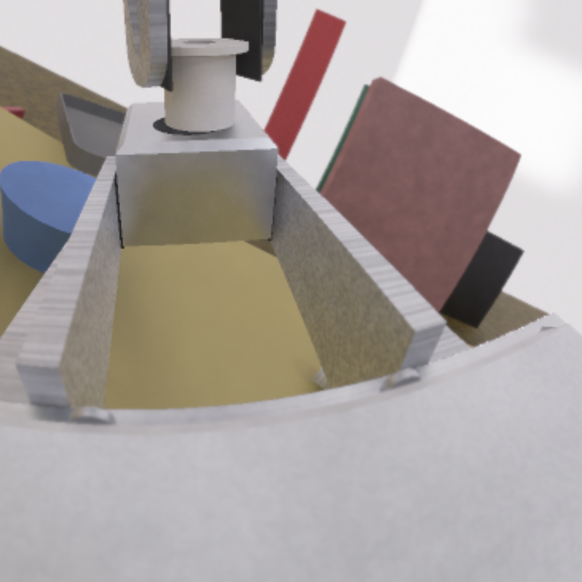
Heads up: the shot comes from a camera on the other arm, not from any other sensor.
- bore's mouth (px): (187, 123)
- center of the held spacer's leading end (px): (200, 120)
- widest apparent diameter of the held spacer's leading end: 70 px
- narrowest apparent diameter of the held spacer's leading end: 20 px
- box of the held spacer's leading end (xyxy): [165, 111, 235, 131]
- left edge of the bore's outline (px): (152, 124)
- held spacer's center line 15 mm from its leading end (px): (199, 66)
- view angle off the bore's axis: 73.1 degrees
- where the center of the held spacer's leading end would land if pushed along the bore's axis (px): (200, 123)

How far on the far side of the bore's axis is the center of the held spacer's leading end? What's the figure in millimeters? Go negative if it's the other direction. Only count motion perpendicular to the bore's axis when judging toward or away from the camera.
0

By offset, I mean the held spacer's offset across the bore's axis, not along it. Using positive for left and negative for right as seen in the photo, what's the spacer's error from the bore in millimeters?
-3 mm
